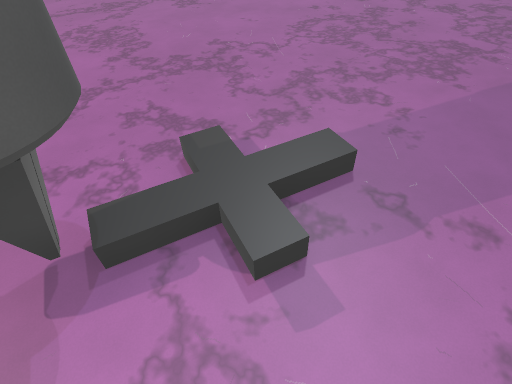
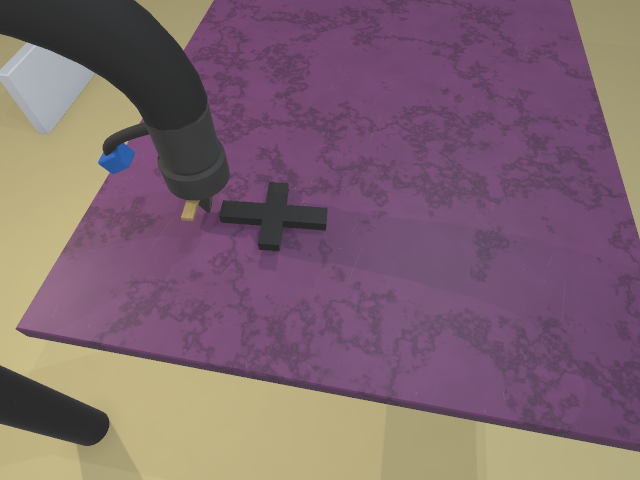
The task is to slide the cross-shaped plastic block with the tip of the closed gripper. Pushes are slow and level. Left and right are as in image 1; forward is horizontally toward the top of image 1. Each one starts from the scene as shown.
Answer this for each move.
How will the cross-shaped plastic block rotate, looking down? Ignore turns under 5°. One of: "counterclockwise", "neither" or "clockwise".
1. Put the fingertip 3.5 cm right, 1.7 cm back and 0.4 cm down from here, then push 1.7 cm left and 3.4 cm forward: clockwise
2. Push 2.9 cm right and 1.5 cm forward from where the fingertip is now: neither
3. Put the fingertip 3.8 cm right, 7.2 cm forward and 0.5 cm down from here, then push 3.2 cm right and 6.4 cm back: counterclockwise
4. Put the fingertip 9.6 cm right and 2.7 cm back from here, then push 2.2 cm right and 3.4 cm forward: counterclockwise
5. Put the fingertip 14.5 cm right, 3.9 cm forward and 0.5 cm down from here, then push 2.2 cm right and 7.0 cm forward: counterclockwise
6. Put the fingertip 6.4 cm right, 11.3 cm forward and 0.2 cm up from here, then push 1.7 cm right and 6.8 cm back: neither
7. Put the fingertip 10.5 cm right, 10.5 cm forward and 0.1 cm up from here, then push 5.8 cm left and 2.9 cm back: counterclockwise
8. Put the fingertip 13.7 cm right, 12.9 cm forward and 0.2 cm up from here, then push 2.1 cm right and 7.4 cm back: clockwise
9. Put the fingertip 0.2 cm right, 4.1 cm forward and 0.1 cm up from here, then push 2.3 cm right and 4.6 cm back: counterclockwise
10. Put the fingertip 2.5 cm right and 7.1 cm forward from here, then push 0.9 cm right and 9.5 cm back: counterclockwise
